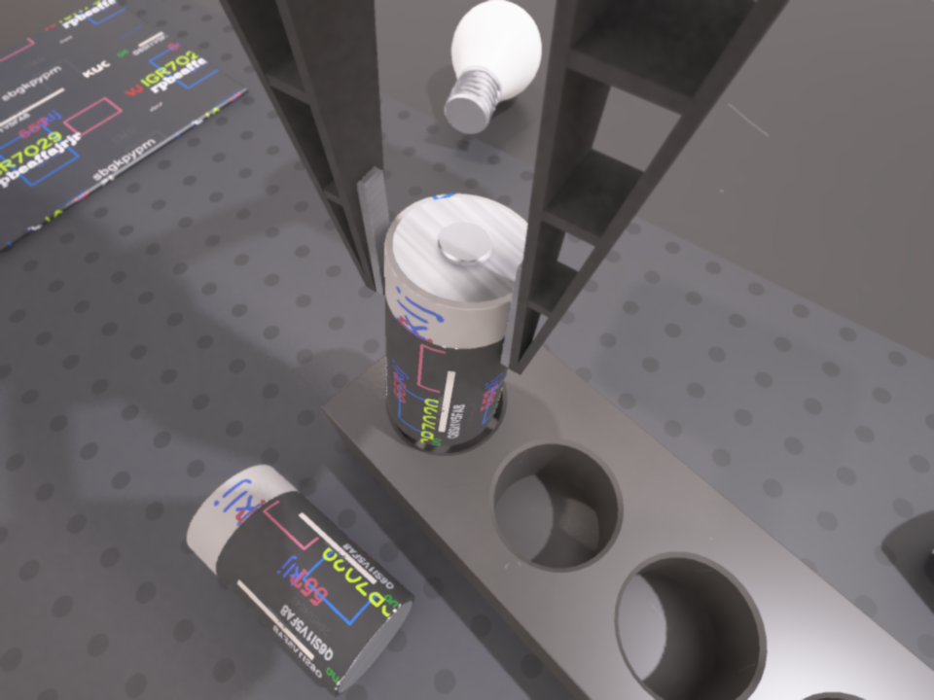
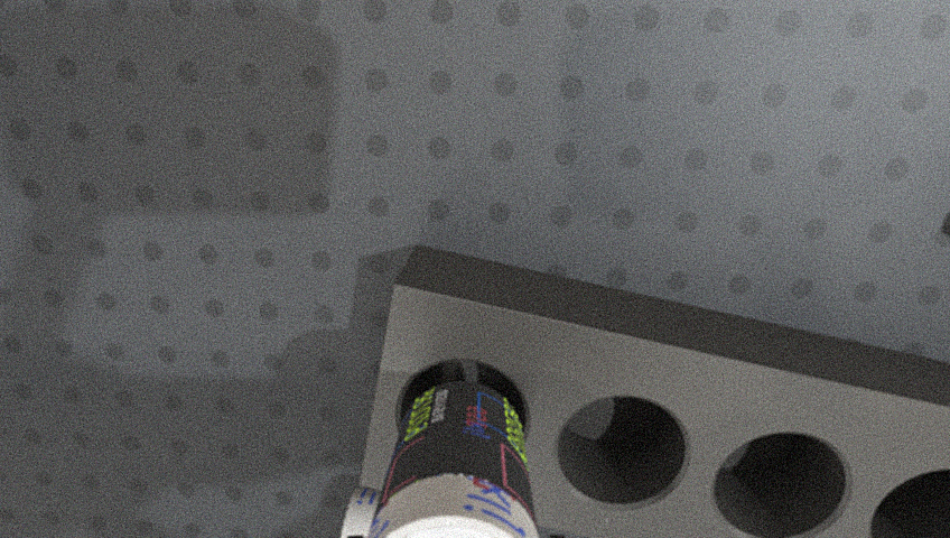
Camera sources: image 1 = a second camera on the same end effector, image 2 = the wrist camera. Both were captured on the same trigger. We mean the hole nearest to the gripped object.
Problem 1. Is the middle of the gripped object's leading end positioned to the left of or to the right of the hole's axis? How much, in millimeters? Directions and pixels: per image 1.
1 mm left

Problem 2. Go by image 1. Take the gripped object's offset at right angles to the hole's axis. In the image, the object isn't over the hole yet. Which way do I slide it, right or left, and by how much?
Right, 1 mm

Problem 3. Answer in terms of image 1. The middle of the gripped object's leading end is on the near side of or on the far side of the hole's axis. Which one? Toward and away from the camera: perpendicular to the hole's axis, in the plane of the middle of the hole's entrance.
near side

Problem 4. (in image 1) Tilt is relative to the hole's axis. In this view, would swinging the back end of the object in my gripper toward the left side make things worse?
No

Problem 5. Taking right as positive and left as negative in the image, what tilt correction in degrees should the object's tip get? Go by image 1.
9°

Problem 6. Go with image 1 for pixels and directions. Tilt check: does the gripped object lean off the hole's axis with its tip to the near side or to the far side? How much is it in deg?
4 degrees to the near side

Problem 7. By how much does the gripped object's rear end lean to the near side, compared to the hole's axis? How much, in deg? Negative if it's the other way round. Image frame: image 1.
-4
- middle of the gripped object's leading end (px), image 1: (441, 395)
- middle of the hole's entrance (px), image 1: (446, 397)
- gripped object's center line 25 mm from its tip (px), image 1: (451, 334)
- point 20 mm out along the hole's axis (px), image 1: (440, 359)
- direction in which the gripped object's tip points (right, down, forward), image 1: [-0.11, 0.56, 0.82]
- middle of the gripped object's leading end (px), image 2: (461, 439)
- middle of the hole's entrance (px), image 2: (462, 419)
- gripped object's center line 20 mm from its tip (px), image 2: (457, 488)
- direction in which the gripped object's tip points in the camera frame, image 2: [0.01, -0.17, 0.99]
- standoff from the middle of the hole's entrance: 5 mm
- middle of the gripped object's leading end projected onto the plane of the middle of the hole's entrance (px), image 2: (463, 426)
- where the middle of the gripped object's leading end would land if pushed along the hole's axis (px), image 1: (443, 403)

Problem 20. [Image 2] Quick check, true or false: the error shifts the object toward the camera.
False

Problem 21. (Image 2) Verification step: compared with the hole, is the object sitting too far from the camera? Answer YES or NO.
YES
